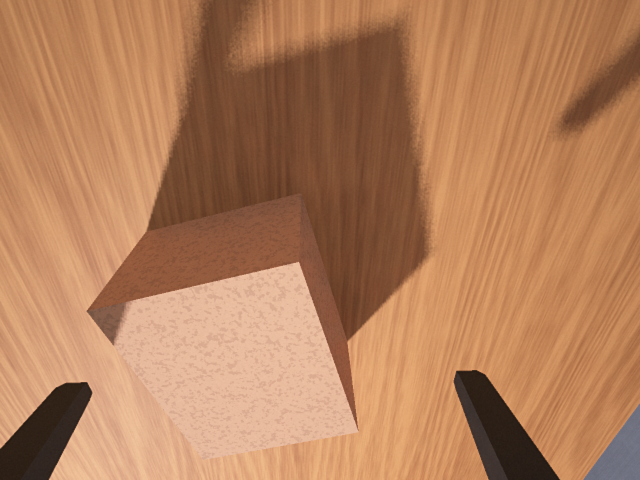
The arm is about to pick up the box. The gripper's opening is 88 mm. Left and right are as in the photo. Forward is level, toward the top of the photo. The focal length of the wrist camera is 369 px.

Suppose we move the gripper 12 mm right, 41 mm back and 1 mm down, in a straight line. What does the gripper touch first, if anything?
Nothing

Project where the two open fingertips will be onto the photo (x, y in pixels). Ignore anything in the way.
[176, 473] and [468, 463]

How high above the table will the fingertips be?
41 mm
